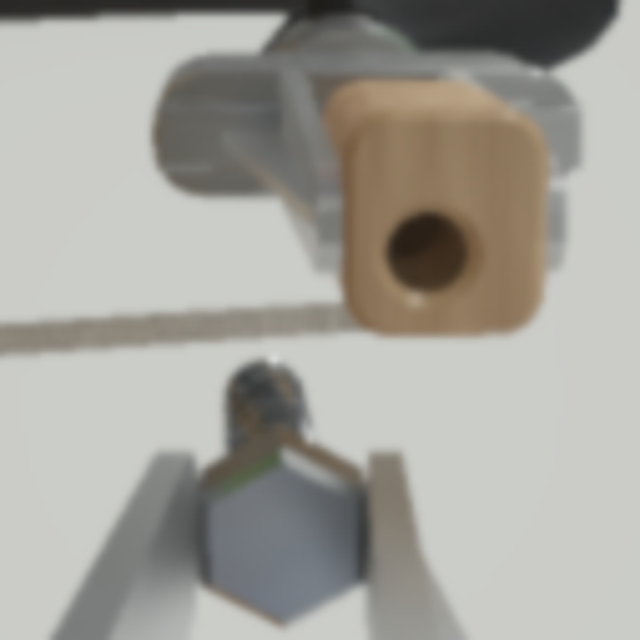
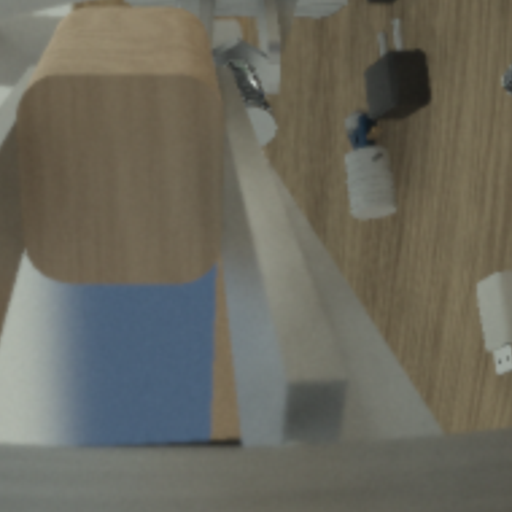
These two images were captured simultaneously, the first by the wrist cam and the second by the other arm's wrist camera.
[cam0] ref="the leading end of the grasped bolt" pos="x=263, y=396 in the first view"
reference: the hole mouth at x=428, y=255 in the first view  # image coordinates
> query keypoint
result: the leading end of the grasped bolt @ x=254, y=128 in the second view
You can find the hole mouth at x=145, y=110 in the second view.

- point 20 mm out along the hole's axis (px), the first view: x=446, y=281
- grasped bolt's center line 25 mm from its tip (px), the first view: x=271, y=450
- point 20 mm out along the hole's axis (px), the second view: x=147, y=83
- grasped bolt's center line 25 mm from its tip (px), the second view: x=245, y=98
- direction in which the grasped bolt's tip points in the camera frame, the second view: [0.01, 0.25, -0.97]
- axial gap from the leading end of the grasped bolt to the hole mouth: 29.1 mm
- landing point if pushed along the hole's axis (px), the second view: x=267, y=171
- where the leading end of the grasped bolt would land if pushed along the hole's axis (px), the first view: x=258, y=347

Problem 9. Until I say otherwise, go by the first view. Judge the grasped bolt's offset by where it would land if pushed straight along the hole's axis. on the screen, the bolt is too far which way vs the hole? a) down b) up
a

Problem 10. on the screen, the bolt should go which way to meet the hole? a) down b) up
b

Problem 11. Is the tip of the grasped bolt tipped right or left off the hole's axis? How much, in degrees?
left, 0.5°
